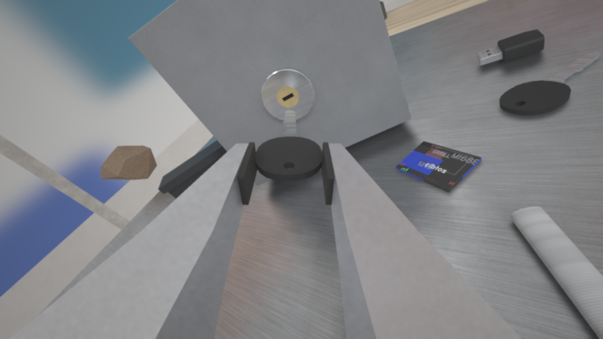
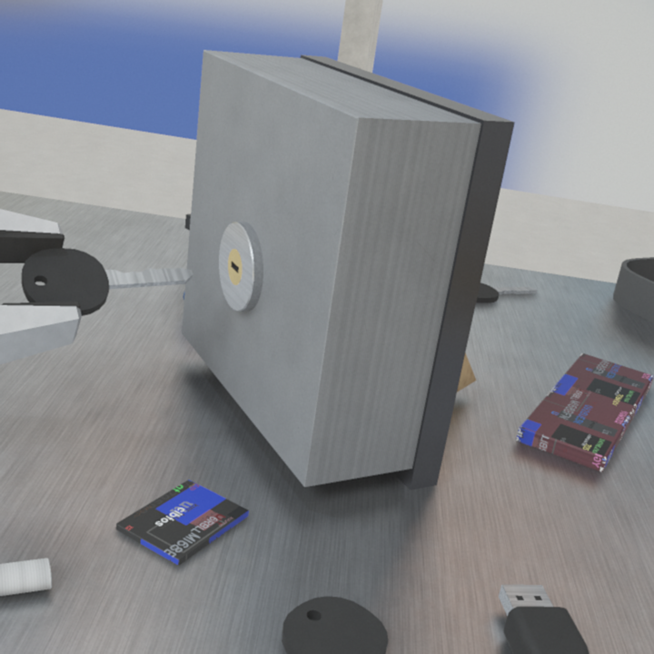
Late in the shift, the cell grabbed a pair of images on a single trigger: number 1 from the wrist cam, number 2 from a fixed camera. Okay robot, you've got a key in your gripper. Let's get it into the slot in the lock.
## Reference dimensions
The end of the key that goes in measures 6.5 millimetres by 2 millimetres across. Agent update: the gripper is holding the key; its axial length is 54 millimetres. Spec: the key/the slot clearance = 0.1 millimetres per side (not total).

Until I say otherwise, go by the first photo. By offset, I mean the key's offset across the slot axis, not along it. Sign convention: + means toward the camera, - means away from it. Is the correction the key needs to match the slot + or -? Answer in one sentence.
The correction is +.

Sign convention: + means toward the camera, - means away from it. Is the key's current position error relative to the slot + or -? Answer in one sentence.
The error is -.

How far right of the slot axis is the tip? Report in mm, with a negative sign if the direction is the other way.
1

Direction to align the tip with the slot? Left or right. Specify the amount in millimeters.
left, 1 mm

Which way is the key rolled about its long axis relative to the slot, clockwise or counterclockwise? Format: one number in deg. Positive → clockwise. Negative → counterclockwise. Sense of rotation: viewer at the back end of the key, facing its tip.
28
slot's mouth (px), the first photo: [288, 97]
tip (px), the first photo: [289, 111]
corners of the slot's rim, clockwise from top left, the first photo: [281, 98], [292, 92], [294, 96], [283, 101]
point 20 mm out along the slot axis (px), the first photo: [287, 112]
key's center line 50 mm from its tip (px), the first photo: [289, 170]
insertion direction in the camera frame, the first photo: [-0.02, -0.61, 0.79]
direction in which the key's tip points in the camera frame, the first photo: [-0.04, -0.62, 0.79]
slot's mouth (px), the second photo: [234, 267]
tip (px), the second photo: [191, 274]
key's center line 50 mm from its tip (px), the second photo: [36, 283]
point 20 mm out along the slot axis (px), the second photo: [178, 269]
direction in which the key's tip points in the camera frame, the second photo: [0.87, -0.09, 0.48]
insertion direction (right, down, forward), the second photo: [0.88, -0.07, 0.47]
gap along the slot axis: 15 mm
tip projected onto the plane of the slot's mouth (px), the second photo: [234, 272]
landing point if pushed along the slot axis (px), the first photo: [289, 100]

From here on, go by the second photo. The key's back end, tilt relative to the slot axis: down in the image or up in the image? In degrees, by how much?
down, 1°

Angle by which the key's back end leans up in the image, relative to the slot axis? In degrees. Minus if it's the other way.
-1
